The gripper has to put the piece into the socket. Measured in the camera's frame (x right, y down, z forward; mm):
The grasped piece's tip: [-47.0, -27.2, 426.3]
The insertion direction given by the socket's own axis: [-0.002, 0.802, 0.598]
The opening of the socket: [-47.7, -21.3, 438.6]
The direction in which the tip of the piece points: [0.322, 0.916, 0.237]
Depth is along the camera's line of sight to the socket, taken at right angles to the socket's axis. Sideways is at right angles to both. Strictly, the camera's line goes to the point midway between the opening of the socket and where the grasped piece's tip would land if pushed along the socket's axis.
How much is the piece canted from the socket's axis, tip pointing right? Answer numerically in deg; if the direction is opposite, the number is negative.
16

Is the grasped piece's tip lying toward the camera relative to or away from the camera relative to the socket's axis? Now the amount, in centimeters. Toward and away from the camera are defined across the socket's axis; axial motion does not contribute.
0.64 cm toward

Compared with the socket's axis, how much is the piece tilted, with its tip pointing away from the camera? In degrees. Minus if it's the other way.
-24
